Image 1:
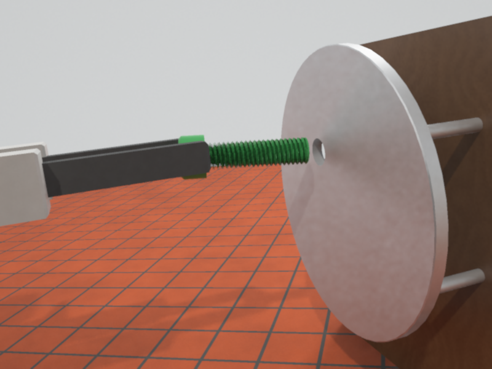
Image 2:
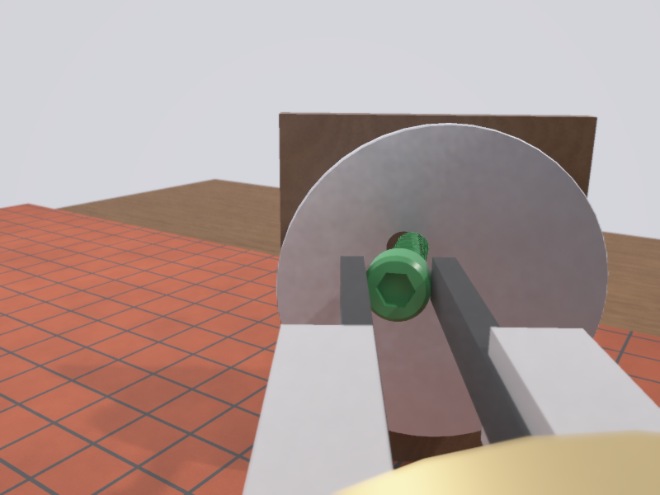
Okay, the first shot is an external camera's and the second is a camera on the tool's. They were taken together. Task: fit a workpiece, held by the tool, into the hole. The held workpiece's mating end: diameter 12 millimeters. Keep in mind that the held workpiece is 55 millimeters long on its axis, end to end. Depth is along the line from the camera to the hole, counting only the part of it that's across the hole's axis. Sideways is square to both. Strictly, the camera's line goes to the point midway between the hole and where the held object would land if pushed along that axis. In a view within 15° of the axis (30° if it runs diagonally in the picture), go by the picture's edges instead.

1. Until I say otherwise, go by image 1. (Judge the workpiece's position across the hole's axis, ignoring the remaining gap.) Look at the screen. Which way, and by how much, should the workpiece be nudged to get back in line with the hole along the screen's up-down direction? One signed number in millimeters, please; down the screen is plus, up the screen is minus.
+1.5 mm
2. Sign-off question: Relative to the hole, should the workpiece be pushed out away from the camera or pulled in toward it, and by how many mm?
Out away from the camera, 2.6 mm
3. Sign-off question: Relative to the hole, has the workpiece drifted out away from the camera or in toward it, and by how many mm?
In toward the camera, 2.6 mm
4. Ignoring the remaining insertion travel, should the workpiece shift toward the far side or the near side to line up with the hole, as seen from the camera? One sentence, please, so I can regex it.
It should shift toward the far side.
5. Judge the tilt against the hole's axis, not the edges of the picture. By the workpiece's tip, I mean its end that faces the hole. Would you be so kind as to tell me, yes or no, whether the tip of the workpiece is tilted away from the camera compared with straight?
No
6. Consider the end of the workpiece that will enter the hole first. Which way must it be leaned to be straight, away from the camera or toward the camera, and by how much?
Away from the camera, 11°
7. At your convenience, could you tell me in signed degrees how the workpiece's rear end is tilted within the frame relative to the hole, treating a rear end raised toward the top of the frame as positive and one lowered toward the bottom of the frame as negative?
+5°
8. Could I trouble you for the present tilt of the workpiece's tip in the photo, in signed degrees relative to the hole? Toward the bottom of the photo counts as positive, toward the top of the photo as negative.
+5°
